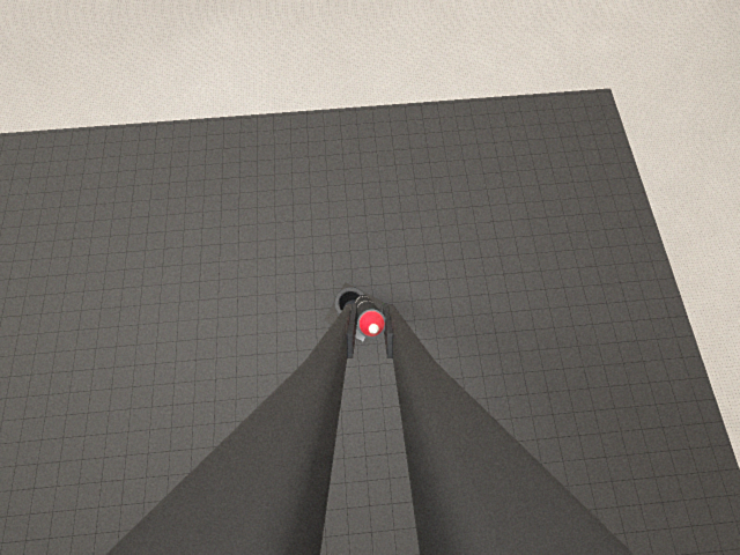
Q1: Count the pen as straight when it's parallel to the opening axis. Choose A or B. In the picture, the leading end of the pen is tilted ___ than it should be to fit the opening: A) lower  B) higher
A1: B
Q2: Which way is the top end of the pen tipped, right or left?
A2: It's tipped right.
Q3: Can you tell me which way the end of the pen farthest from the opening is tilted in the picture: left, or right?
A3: Right
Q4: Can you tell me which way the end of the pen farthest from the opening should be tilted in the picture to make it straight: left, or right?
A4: Left
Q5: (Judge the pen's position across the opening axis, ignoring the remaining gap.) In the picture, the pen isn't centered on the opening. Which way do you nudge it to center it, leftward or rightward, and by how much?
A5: Leftward, 8 mm
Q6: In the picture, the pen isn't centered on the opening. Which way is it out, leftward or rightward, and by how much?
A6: Rightward, 8 mm
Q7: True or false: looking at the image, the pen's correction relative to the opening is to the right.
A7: False
